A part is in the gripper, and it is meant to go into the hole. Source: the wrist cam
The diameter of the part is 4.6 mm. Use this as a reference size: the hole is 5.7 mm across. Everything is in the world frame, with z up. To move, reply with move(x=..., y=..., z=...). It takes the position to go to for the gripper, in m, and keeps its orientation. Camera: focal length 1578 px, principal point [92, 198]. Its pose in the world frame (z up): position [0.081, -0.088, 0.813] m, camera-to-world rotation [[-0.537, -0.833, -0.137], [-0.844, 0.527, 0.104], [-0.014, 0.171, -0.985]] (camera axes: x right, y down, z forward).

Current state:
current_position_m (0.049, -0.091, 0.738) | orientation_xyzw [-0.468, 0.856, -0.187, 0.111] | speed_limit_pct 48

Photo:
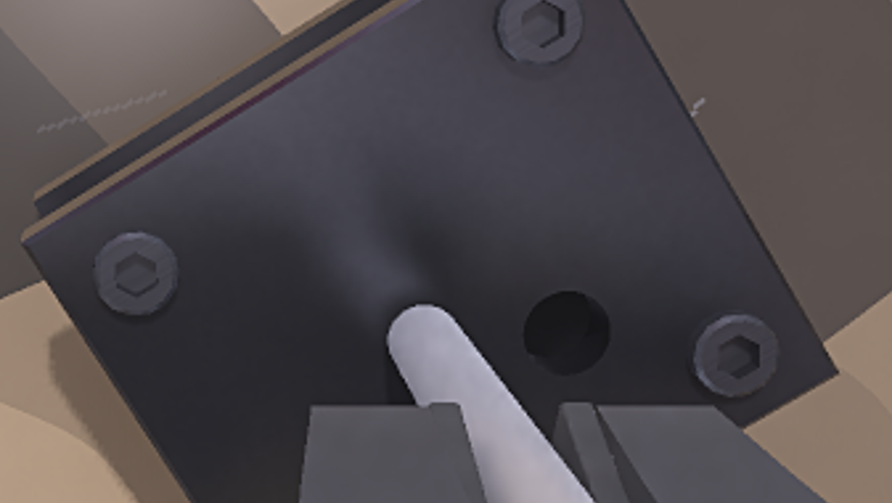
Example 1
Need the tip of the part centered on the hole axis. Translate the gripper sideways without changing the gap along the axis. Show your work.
Now at (0.049, -0.091, 0.738)
Move by (-0.005, -0.008, 0.000)
x: 0.049 - 0.005 = 0.044
y: -0.091 - 0.008 = -0.099
z: 0.738 + 0.000 = 0.738
Answer: move(x=0.044, y=-0.099, z=0.738)
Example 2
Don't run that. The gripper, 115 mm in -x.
move(x=-0.066, y=-0.091, z=0.738)
